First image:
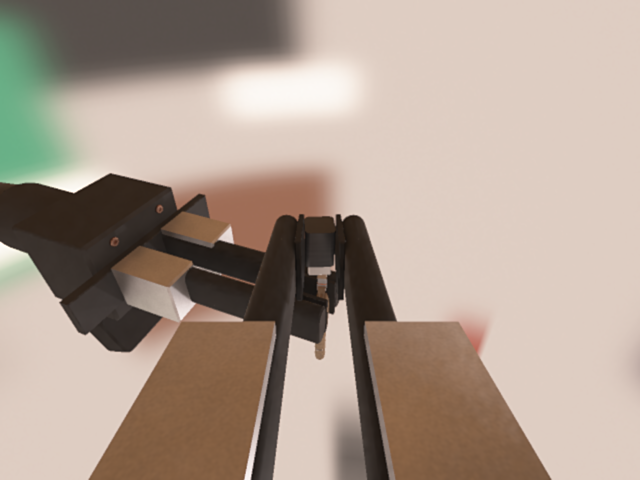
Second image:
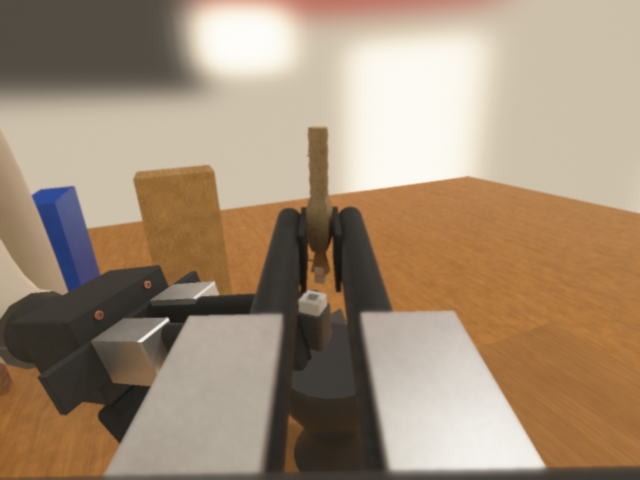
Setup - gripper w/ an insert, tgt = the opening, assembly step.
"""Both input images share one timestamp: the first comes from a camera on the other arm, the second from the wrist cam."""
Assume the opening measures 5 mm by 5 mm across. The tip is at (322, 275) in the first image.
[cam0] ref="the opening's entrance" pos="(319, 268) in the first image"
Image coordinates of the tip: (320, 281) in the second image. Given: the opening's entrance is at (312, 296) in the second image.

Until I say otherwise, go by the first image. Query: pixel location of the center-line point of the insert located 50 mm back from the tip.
(320, 340)
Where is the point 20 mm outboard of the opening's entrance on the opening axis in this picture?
(318, 299)
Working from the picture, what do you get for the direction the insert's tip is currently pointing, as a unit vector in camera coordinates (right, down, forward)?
[0.02, -0.79, -0.62]
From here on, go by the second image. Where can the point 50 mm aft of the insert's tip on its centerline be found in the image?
(318, 166)
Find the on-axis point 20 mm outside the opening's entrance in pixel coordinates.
(309, 256)
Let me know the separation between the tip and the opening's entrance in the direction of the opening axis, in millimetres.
8 mm
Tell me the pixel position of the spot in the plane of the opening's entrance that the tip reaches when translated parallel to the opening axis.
(321, 296)
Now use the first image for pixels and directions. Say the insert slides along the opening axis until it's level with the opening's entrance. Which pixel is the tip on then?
(322, 263)
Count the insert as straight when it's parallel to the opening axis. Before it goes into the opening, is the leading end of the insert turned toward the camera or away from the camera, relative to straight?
toward
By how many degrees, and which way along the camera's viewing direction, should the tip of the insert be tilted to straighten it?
2° away from the camera
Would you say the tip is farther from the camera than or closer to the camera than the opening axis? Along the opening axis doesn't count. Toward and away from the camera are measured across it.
farther
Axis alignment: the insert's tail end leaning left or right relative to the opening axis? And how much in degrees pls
0°
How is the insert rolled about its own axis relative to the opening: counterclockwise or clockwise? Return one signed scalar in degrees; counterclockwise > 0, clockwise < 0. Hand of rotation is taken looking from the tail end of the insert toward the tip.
+7
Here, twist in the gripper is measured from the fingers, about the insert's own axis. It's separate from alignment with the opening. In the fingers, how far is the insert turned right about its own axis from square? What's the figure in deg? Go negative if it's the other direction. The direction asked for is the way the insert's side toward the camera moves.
+18
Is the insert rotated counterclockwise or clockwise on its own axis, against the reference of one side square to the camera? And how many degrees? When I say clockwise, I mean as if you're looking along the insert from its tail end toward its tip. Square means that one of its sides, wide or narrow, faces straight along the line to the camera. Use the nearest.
Hard to tell from this view: somewhere between 6° clockwise and 31° counterclockwise. A closer look or another angle would help.
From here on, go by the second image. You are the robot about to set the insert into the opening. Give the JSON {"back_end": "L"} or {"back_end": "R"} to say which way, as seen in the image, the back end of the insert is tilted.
{"back_end": "R"}
